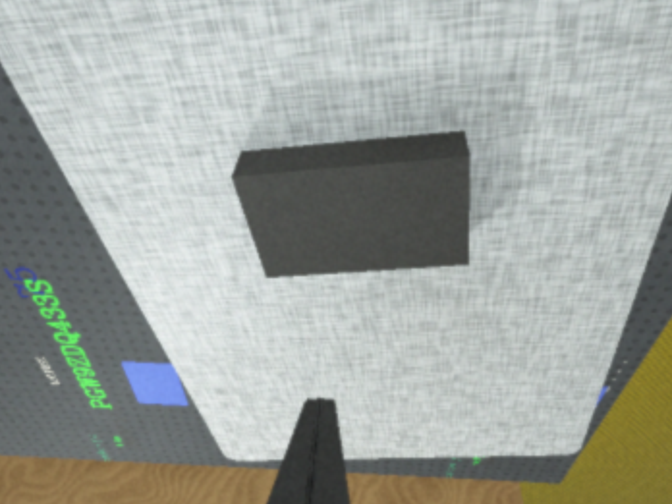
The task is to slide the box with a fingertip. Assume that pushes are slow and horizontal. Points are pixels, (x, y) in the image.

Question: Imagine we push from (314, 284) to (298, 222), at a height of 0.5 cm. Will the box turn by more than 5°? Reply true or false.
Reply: true

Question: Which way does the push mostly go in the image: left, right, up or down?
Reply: up
